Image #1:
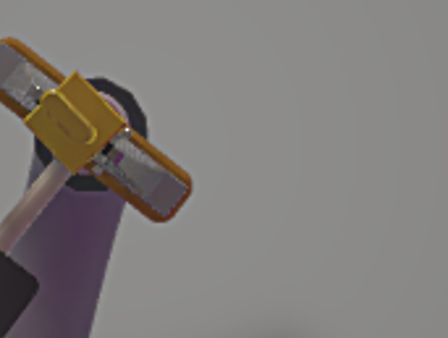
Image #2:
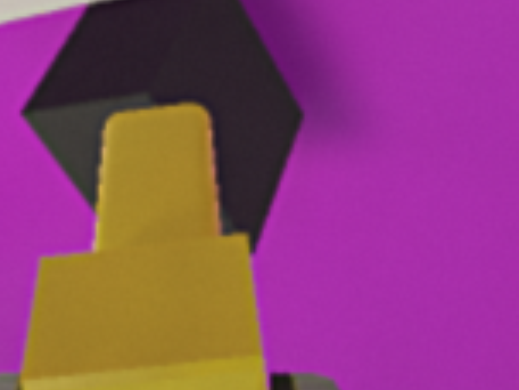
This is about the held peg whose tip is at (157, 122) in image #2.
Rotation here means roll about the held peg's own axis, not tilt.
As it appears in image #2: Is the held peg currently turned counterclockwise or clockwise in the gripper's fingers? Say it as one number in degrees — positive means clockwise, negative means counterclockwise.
-8
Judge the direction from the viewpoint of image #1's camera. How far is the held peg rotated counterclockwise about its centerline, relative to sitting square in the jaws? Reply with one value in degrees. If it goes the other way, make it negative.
-8
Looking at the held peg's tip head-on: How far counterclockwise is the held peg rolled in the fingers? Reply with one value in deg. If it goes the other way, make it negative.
-8
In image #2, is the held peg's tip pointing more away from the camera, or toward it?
Away
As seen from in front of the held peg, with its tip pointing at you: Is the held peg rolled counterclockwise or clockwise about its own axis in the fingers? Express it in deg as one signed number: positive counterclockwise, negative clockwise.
-8
